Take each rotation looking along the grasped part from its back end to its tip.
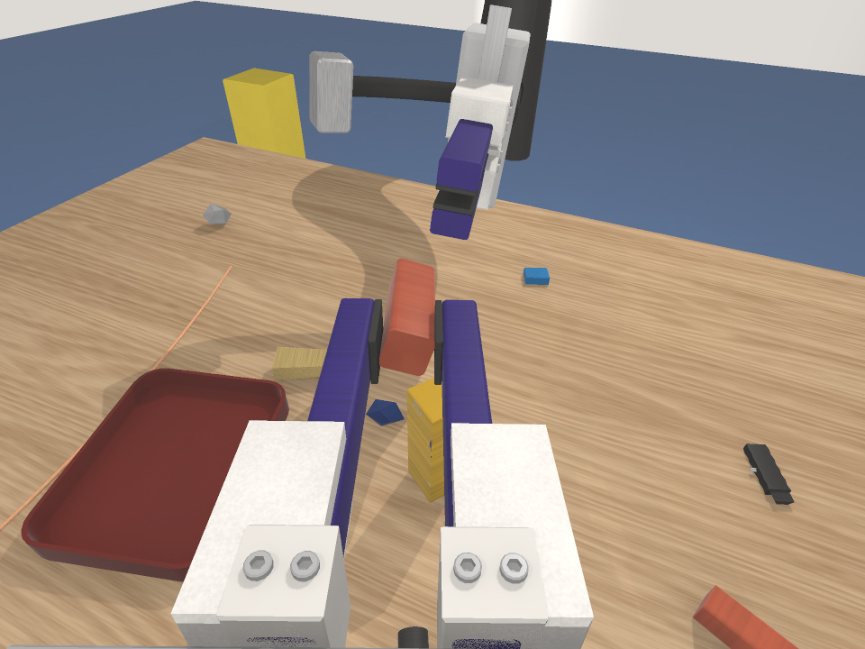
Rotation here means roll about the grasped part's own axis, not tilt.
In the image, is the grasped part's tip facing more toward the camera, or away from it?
away

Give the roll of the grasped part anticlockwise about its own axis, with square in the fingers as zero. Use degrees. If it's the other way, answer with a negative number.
-16
